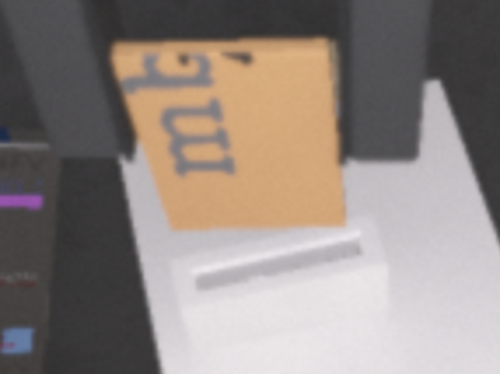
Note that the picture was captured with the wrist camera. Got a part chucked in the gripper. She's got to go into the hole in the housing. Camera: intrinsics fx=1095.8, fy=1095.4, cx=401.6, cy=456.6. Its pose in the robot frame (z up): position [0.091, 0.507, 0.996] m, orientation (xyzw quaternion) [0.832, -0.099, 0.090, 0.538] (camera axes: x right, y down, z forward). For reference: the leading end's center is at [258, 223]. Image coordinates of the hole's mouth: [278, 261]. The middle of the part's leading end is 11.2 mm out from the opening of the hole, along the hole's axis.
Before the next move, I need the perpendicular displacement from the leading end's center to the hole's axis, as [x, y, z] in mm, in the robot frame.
[1.6, -0.1, -1.1]

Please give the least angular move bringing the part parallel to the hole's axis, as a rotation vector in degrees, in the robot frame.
[0, 0, 0]

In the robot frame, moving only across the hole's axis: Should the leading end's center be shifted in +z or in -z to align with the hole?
-z

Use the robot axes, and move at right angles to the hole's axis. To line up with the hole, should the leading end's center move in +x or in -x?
+x

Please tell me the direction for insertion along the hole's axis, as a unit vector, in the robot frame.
[-0.05, -1.00, 0.00]

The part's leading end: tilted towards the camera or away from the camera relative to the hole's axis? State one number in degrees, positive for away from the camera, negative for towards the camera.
0

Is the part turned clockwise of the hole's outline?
Yes.

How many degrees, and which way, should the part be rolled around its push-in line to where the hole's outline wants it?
14° counterclockwise.
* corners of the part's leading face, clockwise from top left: [172, 219], [346, 215], [346, 227], [171, 231]
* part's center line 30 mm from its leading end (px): [223, 60]
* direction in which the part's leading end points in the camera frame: [0.02, 0.42, 0.91]
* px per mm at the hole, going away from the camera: 5.6
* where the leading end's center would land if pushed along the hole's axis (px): [269, 269]
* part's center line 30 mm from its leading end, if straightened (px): [223, 60]
